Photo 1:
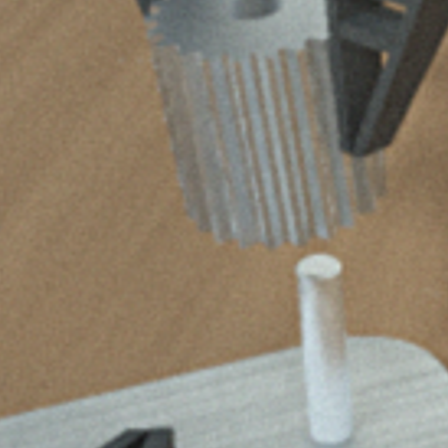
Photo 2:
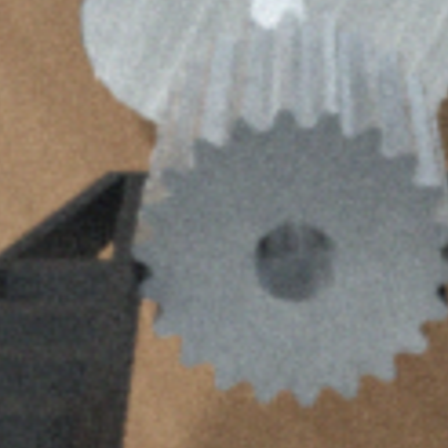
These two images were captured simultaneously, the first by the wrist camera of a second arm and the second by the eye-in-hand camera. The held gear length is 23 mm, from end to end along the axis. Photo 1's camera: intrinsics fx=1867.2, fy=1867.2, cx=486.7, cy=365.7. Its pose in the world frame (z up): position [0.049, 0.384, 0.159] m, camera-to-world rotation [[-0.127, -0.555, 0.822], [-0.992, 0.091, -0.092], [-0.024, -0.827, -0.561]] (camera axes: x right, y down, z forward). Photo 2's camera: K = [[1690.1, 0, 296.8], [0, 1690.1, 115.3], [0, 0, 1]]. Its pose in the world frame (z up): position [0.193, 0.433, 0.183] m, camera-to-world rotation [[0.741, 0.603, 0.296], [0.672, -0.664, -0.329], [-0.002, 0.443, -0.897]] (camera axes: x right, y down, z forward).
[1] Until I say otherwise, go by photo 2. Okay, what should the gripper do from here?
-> Swing the held gear's tail end 6 deg away from the viewer, pivoting on its leading end. Shift the held gear 2 mm to the left and 2 mm away from the viewer. Then push it straight on.
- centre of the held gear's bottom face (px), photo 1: [287, 190]
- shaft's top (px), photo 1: [318, 265]
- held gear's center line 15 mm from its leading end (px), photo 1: [266, 74]
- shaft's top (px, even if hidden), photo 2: [274, 108]
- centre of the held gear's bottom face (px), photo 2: [298, 142]
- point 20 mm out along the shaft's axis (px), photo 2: [271, 220]
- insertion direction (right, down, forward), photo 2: [0.00, -0.44, 0.90]
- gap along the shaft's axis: 10 mm
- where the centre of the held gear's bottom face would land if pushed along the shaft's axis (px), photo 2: [298, 91]
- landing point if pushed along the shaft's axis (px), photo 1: [294, 265]
